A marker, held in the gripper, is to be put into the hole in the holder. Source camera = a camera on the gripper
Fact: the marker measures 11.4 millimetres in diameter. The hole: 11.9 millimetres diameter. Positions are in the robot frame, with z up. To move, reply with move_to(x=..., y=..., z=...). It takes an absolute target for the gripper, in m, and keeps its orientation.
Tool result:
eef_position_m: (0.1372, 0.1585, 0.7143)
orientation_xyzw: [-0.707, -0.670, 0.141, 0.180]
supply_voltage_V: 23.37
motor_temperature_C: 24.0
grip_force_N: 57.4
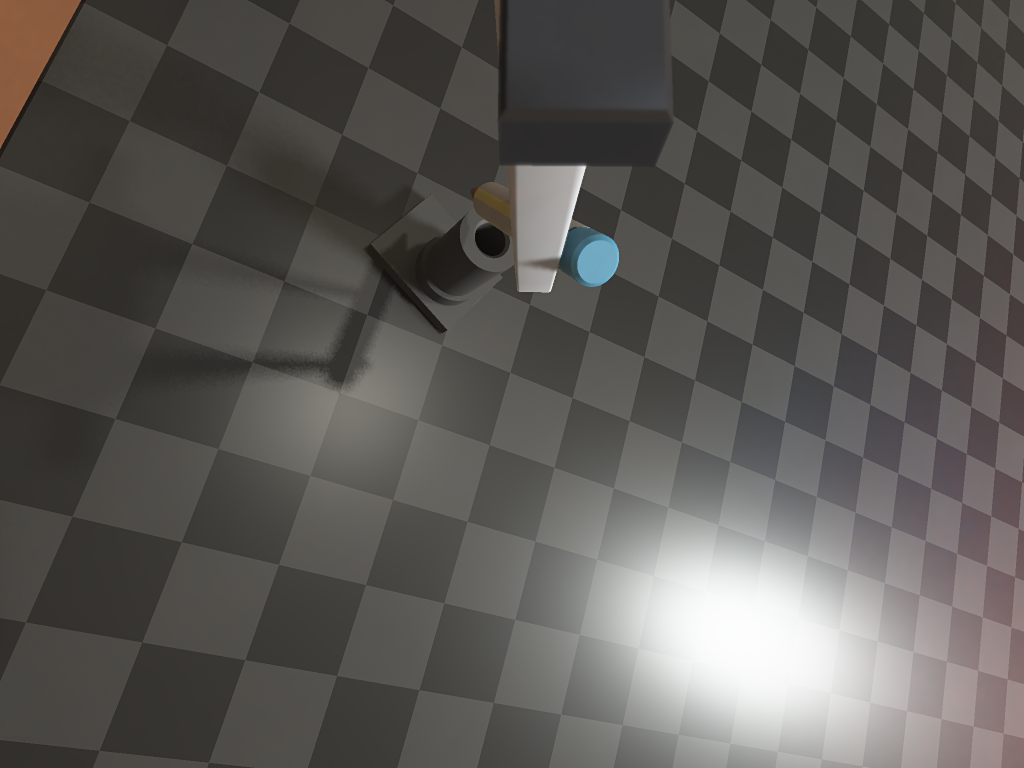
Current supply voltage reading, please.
23.37 V
